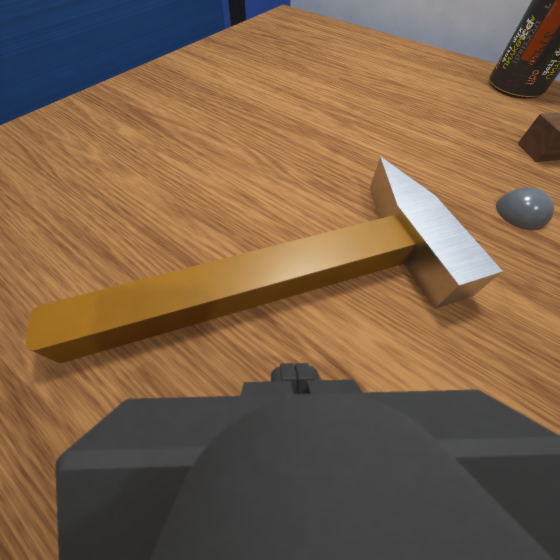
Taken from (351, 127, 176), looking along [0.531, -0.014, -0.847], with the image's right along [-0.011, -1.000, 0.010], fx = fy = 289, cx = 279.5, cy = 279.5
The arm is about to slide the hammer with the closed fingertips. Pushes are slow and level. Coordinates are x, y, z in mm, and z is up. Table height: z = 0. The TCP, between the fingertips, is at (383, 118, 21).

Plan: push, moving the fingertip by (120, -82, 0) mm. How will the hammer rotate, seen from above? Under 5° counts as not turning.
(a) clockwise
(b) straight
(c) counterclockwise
a

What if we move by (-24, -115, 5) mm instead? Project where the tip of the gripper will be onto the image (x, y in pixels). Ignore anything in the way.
(547, 439)

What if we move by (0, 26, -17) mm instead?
(247, 395)

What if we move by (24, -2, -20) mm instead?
(295, 354)
